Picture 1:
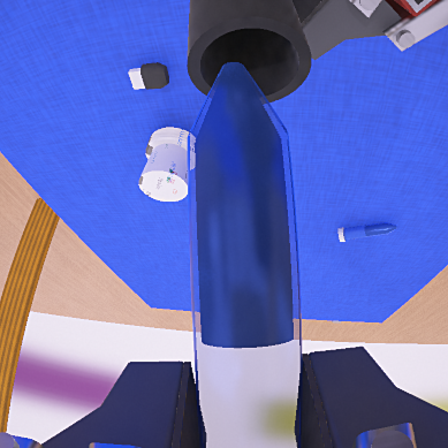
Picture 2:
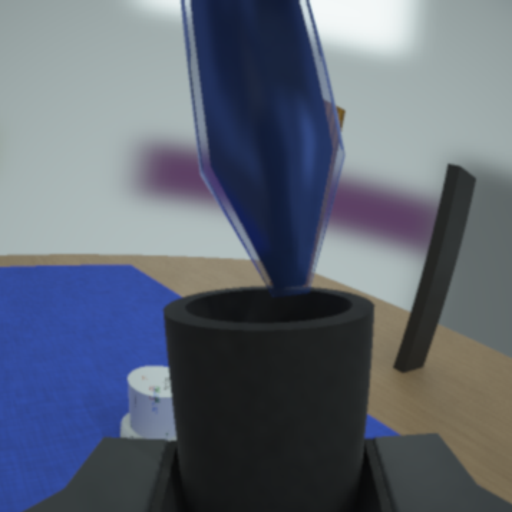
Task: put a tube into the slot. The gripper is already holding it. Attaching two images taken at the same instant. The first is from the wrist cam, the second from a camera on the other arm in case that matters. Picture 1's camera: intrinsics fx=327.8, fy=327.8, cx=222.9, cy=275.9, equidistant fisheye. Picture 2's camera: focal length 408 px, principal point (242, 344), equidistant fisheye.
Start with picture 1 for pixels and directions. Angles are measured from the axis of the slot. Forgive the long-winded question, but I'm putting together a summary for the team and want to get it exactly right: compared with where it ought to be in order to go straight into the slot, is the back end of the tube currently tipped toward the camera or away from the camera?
Away
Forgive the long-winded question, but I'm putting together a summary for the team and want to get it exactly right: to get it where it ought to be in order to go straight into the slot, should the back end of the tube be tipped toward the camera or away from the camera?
Toward
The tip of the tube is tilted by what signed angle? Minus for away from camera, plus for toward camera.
+10.8°
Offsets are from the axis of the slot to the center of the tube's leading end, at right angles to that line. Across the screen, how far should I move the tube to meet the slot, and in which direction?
3 mm to the right
